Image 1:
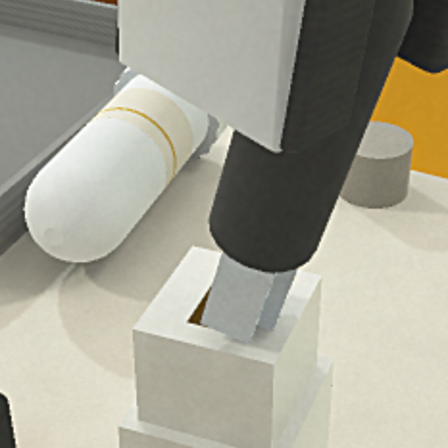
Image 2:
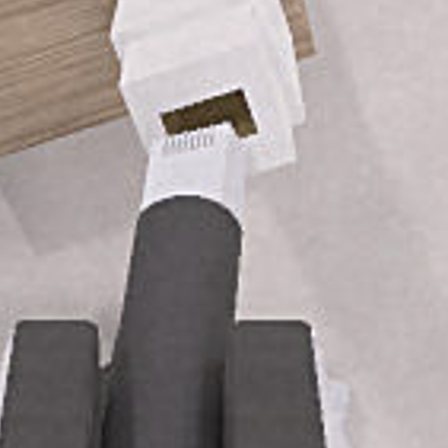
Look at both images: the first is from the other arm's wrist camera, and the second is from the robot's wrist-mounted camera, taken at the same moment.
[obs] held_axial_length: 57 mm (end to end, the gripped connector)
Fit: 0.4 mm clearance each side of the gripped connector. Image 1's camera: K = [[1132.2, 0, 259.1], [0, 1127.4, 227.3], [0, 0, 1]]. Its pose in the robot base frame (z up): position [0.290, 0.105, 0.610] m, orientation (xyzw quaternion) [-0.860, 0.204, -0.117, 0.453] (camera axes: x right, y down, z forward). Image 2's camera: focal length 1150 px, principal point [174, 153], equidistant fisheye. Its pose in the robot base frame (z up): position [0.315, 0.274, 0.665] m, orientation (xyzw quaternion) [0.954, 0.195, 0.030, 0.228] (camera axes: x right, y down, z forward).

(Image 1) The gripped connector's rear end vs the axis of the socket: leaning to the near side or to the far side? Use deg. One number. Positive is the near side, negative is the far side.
16

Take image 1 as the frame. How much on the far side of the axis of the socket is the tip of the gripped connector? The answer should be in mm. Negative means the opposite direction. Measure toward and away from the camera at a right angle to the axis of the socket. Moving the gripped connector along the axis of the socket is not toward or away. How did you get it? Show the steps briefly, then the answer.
Image 1: leading end at [239, 301], socket at [230, 301]
Image 2: leading end at [199, 146], socket at [209, 123]
Let g be the gap along the axis, d the offset away from image 1's camera, and s the offset to the right in image 1
s ≈ 1.2 mm
In image 1 it looks -0.1 mm out along the axis: 0.79 g + 0.62 d = -0.1
In image 2 it looks 3.2 mm out along the axis: 0.42 g - 0.59 d + 0.69 s = 3.2
Solving: g = 1.9 mm, d = -2.6 mm
=> -2.6

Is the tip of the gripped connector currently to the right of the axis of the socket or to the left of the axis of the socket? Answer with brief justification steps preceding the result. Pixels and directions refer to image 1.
Leading end at [239, 301], socket at [230, 301]
Gap along the axis ≈ 2.0 mm
Pushed straight in, it lands at [239, 313]
Its miss has a component of 8.9 px right
Scale that way ≈ 7.63 px/mm
Offset = 8.9 / 7.63 = 1.2 mm
=> right
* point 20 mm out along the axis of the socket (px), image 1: [230, 172]
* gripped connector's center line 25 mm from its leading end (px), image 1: [283, 173]
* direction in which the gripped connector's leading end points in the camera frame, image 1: [-0.21, 0.63, 0.75]
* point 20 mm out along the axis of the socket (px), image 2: [208, 192]
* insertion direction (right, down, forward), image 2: [0.03, -0.45, 0.89]
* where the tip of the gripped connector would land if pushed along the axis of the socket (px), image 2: [200, 140]
